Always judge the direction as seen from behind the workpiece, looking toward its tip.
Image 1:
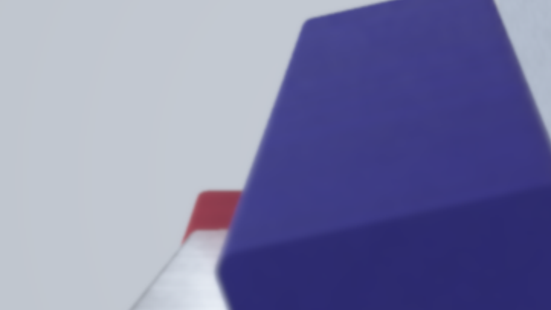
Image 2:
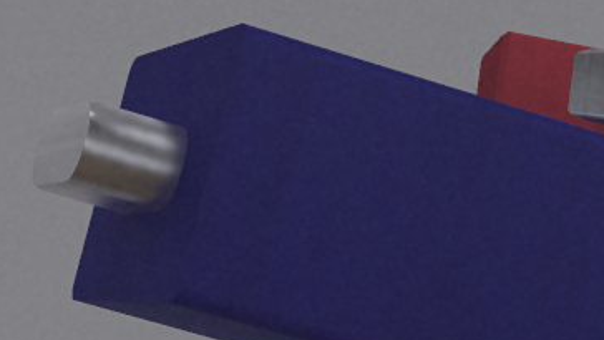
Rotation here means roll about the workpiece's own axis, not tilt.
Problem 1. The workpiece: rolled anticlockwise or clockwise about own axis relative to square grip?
anticlockwise
